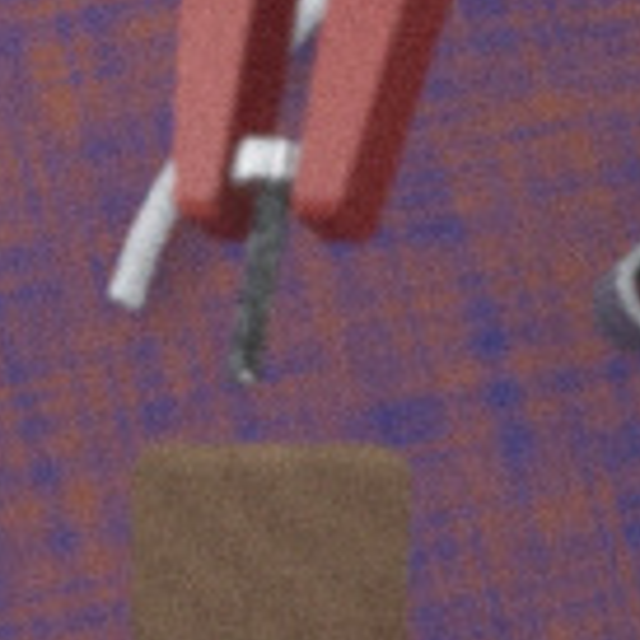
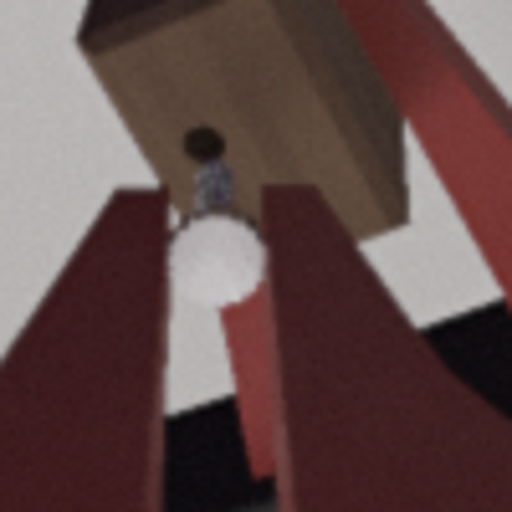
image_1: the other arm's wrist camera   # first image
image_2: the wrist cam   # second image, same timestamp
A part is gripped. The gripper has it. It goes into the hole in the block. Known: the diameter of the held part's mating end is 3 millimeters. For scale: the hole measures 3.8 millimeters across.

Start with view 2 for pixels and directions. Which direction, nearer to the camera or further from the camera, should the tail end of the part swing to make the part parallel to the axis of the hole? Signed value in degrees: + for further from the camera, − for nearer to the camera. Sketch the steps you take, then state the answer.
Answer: Tip at [215, 176]
10 mm back along its center line: [216, 218]
If it were straight, that would be at [206, 243]
The difference has a component of 24.5 px nearer to the camera
At about 10.41 px/mm, that's 24.5 / 10.41 = 2.4 mm
Its tail end leans asin(2.4 / 10) = 14° that way, so its tip points further from the camera
Answer: 14

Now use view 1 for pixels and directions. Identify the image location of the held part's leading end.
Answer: [241, 382]

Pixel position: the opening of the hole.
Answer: [227, 443]

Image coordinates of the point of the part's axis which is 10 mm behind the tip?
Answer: [263, 261]

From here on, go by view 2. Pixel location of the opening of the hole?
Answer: [203, 145]

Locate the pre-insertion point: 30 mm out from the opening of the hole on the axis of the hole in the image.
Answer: [170, 363]

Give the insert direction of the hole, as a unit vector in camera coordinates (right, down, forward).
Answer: [0.09, -0.40, 0.91]

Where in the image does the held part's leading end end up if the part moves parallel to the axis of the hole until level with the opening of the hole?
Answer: [219, 147]

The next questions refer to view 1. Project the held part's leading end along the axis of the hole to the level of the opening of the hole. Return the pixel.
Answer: [241, 443]

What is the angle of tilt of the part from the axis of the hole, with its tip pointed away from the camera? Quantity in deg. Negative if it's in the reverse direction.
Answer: -10

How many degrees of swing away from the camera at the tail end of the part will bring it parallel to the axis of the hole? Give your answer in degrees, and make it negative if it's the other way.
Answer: -10

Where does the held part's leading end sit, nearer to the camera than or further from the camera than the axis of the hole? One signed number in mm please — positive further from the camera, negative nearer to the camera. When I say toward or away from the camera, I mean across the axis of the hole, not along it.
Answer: -0.8

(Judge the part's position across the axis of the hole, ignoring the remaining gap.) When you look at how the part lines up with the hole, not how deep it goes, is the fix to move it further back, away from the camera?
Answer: Yes

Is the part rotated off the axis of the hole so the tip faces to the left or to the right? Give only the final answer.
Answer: Left

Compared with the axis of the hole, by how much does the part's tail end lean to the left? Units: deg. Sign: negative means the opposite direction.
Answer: -10
